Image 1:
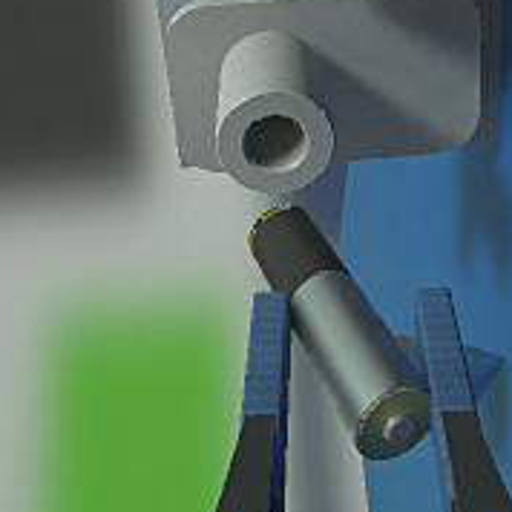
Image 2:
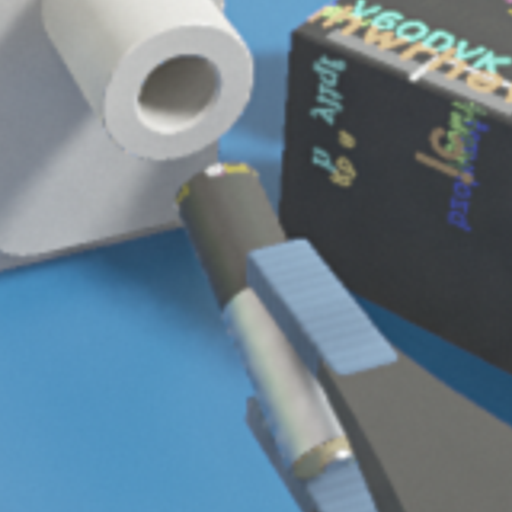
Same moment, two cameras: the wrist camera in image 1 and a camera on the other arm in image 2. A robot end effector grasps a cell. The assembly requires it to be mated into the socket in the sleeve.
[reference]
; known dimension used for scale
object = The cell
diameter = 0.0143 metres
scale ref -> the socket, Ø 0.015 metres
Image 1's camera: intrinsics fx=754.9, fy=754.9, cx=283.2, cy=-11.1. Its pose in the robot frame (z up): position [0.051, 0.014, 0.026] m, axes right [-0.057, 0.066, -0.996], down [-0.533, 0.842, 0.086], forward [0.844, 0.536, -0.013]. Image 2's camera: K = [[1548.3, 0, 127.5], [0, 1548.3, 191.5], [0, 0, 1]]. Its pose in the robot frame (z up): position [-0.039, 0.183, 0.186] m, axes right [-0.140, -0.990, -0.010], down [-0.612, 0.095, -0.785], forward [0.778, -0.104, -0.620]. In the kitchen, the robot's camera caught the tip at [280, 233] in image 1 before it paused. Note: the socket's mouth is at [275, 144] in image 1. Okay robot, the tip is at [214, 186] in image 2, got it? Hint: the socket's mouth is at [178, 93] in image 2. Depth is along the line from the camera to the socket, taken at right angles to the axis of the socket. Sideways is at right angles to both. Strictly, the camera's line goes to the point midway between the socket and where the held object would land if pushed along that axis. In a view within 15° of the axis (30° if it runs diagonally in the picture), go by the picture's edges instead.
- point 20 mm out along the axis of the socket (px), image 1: [278, 193]
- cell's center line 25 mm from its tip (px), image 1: [329, 313]
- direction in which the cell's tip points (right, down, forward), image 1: [-0.36, -0.30, 0.88]
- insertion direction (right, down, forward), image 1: [-0.04, -0.35, 0.94]
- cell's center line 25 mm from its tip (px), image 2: [271, 315]
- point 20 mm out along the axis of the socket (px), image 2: [222, 157]
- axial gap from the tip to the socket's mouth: 27.4 mm
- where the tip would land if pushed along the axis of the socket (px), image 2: [155, 97]
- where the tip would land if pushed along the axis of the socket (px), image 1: [275, 160]
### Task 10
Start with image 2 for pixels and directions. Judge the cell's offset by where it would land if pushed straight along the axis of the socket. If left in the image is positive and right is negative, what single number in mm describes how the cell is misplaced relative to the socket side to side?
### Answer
+3.9 mm
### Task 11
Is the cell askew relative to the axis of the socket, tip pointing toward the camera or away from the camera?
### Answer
toward
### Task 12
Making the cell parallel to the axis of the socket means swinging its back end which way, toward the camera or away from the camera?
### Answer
toward
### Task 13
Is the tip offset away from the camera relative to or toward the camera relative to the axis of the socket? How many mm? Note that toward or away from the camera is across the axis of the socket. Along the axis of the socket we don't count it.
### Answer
2.3 mm toward
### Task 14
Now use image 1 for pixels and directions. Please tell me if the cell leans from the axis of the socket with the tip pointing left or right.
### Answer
left
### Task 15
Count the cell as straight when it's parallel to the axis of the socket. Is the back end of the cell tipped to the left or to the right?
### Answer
right
